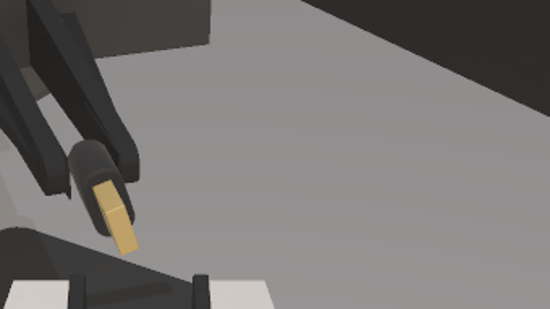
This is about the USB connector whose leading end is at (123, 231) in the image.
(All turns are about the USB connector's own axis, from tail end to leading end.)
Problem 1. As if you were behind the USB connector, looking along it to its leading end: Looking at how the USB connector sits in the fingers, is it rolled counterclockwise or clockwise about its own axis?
Clockwise
